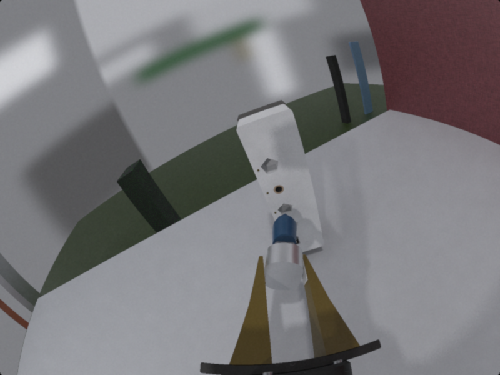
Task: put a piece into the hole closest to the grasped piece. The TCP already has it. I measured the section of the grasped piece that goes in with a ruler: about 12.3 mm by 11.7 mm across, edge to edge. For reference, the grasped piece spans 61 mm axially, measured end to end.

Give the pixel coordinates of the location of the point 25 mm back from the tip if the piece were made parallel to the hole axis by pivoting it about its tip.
[289, 239]

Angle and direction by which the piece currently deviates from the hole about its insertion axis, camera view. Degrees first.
18.7° clockwise

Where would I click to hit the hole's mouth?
[285, 209]

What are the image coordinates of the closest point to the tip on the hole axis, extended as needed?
[287, 215]

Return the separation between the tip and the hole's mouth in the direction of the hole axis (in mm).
9.0

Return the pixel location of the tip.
[284, 218]

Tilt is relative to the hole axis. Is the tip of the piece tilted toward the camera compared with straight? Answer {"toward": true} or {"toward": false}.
{"toward": false}

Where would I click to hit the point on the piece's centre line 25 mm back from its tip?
[284, 239]

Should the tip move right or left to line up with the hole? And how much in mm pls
2.7 mm right

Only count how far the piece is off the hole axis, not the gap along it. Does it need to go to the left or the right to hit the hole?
right

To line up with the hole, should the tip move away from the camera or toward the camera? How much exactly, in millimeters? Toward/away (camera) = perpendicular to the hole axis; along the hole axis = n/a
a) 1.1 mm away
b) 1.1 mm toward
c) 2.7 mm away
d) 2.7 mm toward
d

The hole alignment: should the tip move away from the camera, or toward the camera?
Toward

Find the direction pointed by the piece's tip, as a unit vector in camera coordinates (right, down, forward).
[0.15, -0.52, 0.84]

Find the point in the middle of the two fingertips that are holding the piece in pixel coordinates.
[281, 257]

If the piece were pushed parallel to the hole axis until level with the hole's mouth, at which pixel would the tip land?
[283, 212]

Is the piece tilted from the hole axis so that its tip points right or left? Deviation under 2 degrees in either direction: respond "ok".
Right

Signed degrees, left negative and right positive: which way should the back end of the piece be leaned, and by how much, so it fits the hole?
+8.0°

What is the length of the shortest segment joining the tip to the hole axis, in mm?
3.9
